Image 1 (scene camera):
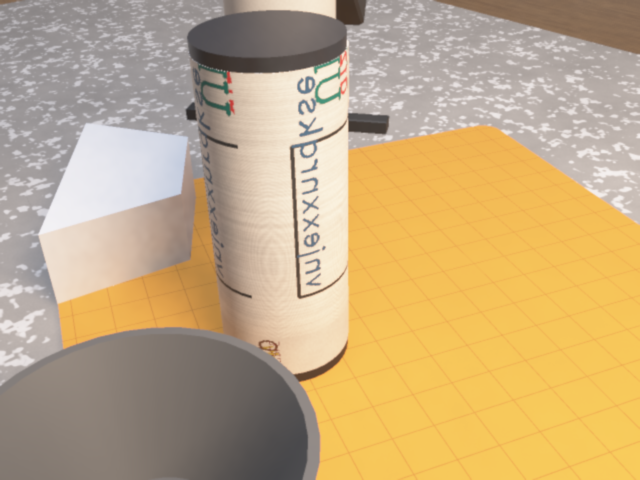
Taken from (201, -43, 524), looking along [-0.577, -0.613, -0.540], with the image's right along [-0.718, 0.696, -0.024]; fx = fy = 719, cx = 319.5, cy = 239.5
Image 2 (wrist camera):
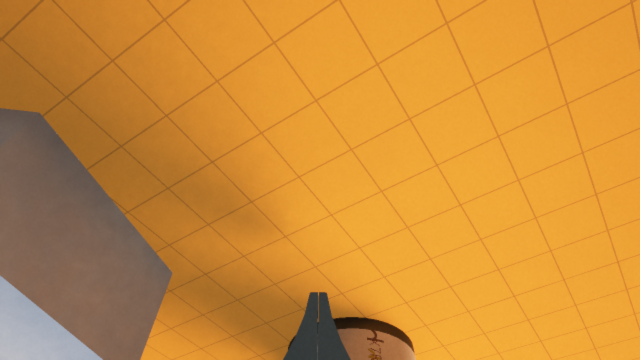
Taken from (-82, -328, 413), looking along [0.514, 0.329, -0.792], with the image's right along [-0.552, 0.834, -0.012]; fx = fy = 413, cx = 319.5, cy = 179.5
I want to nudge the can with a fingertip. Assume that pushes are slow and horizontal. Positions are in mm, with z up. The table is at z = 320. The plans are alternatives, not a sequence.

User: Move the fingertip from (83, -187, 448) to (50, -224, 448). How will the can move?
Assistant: It starts to tip over.

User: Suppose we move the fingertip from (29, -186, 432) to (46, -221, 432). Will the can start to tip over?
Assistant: Yes
